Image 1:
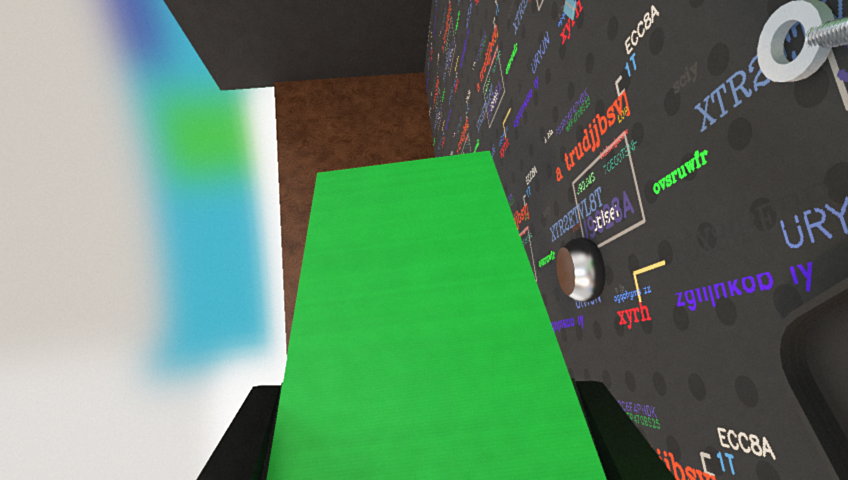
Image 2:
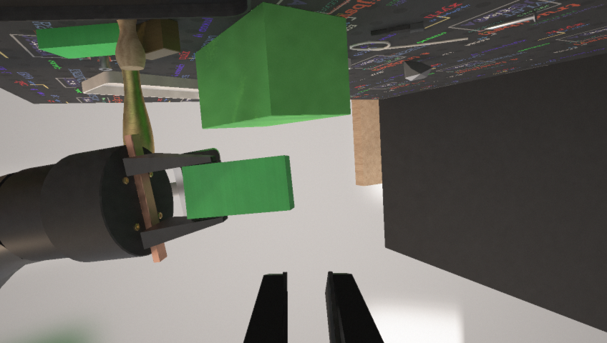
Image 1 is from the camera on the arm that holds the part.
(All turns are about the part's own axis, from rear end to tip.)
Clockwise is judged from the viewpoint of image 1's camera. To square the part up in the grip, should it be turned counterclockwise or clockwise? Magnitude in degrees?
8° clockwise
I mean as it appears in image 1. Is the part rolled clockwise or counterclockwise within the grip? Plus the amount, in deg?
8° counterclockwise
